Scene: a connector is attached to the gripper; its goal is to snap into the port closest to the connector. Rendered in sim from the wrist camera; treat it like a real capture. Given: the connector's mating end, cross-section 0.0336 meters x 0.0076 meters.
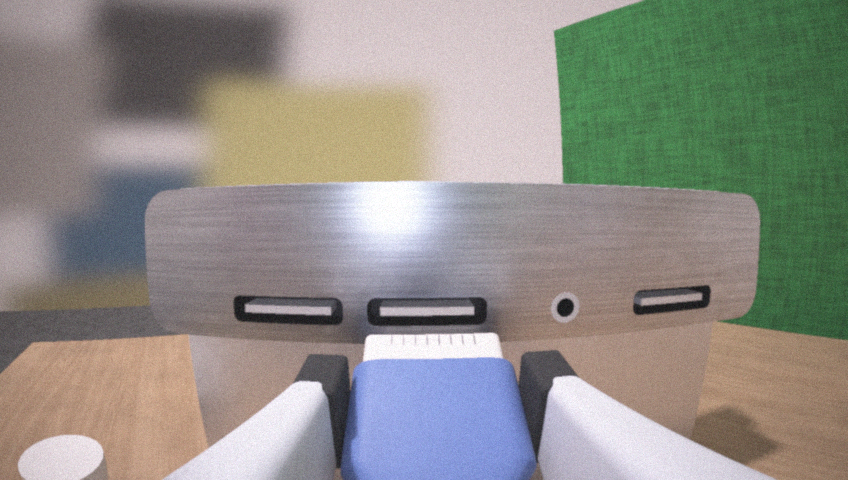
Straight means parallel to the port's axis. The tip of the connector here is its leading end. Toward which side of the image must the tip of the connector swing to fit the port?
Left

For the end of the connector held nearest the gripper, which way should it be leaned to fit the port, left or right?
right

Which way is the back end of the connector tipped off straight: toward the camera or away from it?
The back end is tipped away from the camera.

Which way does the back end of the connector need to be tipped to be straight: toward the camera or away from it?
The back end needs to be tipped toward the camera.

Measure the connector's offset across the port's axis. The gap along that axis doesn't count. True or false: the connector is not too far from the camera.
False
